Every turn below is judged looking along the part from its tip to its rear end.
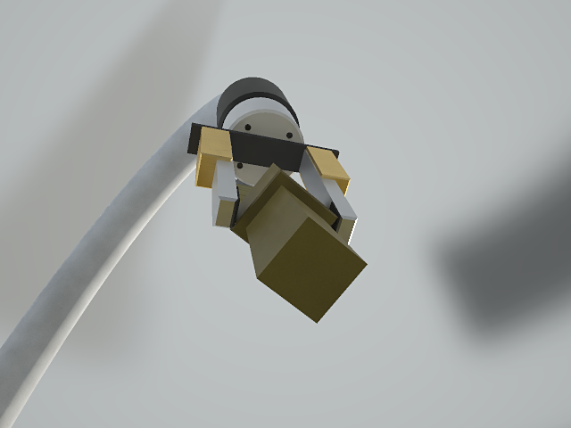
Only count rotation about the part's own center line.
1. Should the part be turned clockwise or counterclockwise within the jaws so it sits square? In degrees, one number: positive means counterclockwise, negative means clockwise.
+29
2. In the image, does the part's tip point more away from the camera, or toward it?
toward
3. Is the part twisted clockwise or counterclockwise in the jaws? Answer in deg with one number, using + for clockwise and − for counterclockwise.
+29
